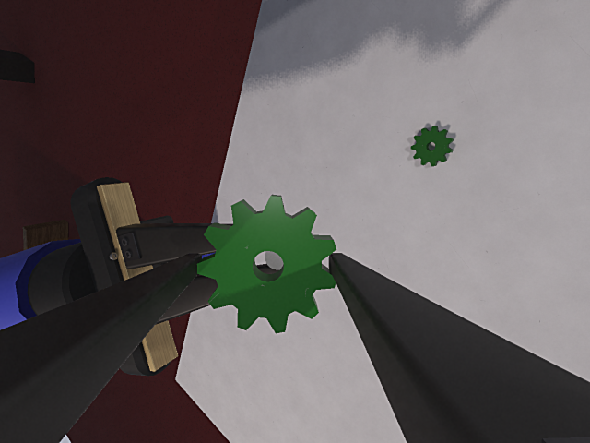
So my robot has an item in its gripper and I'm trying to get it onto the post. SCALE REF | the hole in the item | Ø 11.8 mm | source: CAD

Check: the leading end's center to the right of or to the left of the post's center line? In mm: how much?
2 mm left
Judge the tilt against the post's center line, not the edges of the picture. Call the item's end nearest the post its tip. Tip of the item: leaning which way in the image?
Left
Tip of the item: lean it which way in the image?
Right
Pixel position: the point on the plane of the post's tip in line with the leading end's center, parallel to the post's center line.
(273, 254)
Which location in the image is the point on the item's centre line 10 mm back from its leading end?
(268, 266)
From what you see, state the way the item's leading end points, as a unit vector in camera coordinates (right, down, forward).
[-0.02, -0.12, 0.99]
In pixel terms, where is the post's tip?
(277, 257)
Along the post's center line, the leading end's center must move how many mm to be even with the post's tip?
Hard to tell from nearly end-on: about 0 to 15 mm. A look from the side would help.
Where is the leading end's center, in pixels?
(269, 259)
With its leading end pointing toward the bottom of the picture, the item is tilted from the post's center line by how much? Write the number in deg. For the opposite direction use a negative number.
-2.8
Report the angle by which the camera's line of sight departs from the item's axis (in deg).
13.7
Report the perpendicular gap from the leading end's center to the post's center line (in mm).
2
